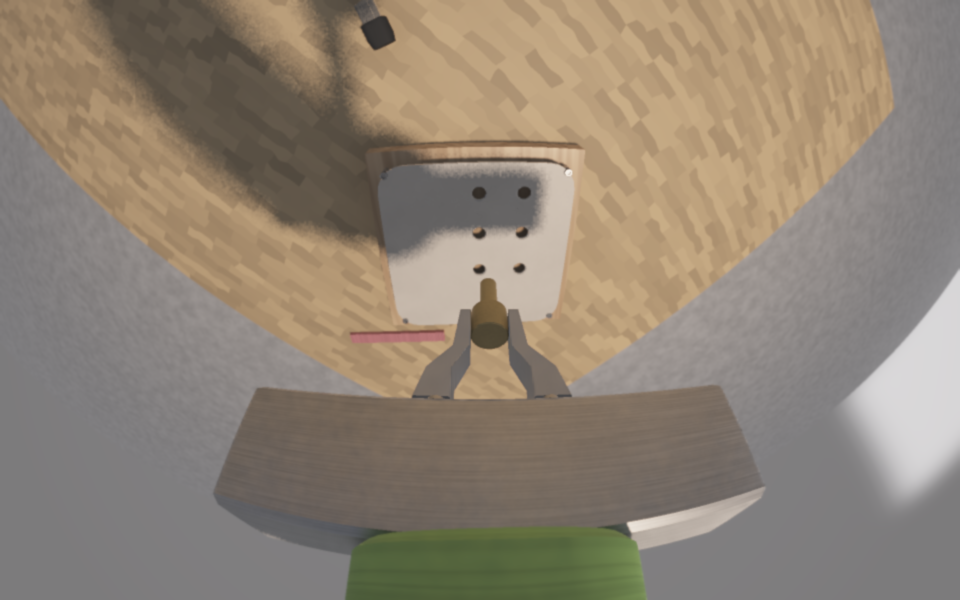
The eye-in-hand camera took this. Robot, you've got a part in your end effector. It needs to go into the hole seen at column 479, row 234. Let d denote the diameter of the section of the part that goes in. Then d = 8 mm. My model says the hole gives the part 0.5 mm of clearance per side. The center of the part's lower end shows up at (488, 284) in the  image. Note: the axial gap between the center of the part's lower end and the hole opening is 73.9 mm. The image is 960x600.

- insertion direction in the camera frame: [-0.05, -0.62, 0.78]
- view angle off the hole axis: 28 deg
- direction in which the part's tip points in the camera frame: [0.00, -0.62, 0.78]
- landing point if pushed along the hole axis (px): (479, 219)
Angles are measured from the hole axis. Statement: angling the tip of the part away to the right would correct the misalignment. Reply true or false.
false
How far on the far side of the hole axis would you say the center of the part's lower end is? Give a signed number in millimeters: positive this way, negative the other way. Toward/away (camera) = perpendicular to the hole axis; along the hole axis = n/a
-11
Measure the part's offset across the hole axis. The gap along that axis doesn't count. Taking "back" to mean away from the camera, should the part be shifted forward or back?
back
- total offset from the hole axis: 11 mm
